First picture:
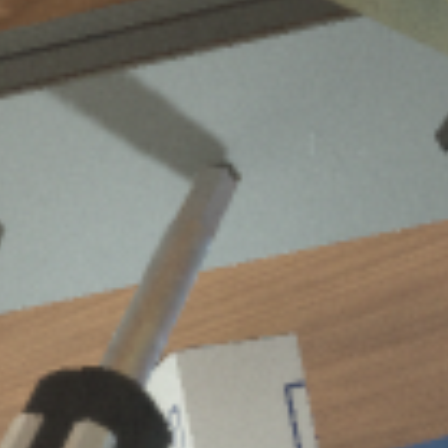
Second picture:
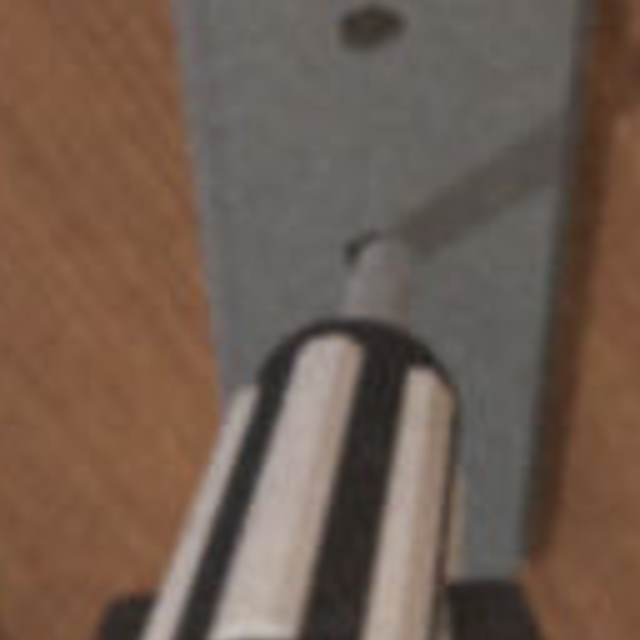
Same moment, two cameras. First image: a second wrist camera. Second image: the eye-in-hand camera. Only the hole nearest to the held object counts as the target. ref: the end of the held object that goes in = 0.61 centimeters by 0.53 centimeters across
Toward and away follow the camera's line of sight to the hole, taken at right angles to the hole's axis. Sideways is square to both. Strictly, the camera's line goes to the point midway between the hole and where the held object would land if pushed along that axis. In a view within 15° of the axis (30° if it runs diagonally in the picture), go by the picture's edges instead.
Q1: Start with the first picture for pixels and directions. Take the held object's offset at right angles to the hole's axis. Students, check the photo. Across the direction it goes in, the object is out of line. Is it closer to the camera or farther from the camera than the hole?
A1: Closer
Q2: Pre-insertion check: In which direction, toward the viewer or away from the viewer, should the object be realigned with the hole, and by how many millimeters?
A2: Away from the viewer, 1 mm
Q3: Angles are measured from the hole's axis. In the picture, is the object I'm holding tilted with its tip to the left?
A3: No
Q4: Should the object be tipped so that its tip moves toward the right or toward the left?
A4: Its tip should move toward the left.
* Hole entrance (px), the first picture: (216, 182)
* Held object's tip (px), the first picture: (215, 181)
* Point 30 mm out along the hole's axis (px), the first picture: (273, 334)
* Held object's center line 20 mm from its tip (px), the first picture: (160, 296)
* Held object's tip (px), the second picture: (388, 262)
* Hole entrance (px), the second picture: (374, 253)
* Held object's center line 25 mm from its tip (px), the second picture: (368, 352)
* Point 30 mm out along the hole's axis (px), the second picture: (388, 504)
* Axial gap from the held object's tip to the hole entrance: 2 mm
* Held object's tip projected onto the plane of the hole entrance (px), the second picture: (387, 250)
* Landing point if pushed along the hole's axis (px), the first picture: (212, 174)
